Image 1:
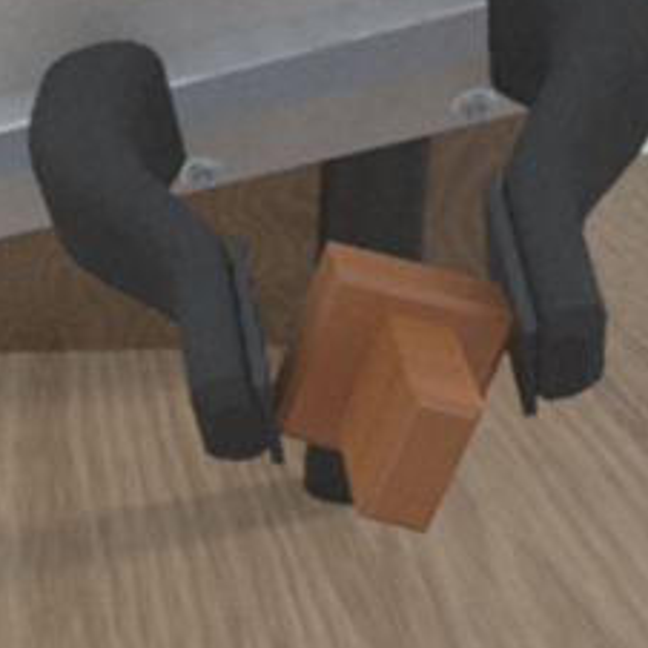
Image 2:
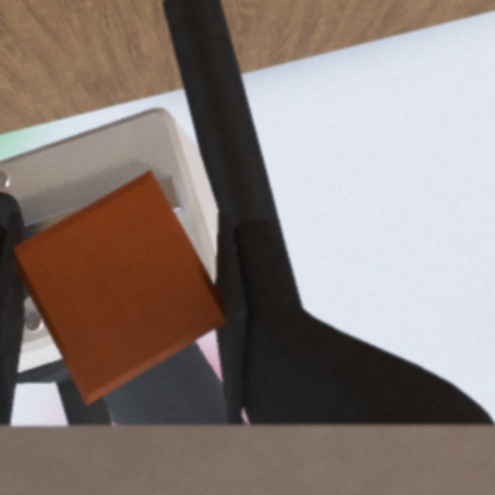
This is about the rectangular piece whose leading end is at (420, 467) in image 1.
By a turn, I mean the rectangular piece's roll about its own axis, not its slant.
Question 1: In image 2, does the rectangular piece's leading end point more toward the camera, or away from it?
away

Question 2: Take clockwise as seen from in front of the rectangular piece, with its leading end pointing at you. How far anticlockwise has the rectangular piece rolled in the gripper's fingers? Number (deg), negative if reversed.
-29
